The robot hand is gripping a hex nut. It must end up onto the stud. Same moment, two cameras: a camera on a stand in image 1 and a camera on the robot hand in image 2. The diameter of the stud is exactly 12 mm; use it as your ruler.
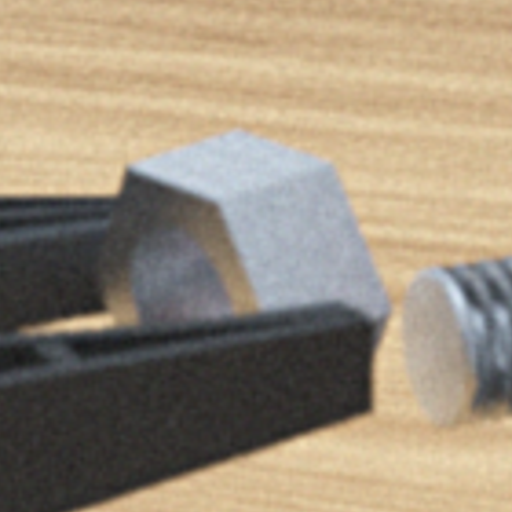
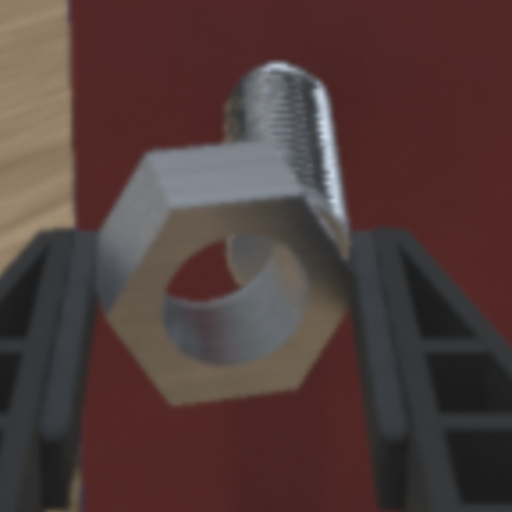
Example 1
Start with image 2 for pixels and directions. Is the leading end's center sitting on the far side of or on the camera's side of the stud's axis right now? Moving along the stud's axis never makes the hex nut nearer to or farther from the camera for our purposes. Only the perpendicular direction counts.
camera's side

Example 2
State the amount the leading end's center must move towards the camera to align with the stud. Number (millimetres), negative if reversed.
-4.7

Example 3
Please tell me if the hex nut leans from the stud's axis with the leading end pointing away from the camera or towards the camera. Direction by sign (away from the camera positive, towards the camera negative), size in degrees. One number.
-6

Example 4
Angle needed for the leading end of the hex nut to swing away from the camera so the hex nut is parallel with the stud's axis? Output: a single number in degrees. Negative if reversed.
6

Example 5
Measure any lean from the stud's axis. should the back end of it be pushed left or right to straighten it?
left

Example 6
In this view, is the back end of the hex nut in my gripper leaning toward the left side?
No
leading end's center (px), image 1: (300, 272)
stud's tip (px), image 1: (432, 349)
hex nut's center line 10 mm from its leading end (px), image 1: (186, 311)
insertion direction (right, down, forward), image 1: [0.90, -0.14, 0.41]
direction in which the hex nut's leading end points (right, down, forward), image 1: [0.77, -0.28, 0.58]
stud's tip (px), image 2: (288, 251)
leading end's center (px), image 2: (208, 240)
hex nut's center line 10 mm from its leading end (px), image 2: (235, 300)
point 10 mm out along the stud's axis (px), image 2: (292, 301)
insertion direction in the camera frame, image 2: [0.00, -0.31, 0.95]
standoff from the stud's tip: 7.0 mm
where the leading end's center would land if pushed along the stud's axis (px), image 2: (208, 207)
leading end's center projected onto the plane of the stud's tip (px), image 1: (389, 259)

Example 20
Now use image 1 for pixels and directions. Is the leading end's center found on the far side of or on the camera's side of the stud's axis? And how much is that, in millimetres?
far side, 5.4 mm

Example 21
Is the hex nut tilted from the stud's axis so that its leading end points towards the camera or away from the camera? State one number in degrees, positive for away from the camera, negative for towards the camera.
11

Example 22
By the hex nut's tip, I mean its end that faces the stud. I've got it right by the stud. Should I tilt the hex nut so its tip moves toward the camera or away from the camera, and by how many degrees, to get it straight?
Tip toward the camera, 11°
